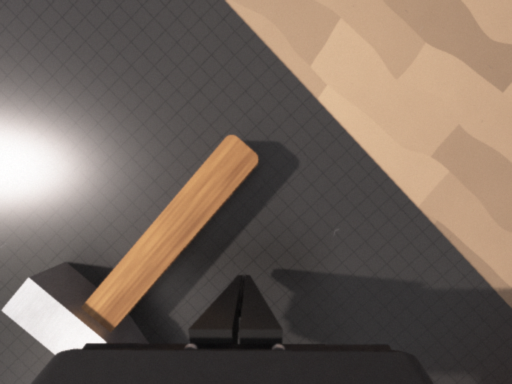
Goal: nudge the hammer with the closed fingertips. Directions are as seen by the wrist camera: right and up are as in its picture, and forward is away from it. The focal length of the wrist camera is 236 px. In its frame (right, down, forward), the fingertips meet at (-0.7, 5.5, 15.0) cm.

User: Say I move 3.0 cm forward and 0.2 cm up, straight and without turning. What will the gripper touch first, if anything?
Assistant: The table
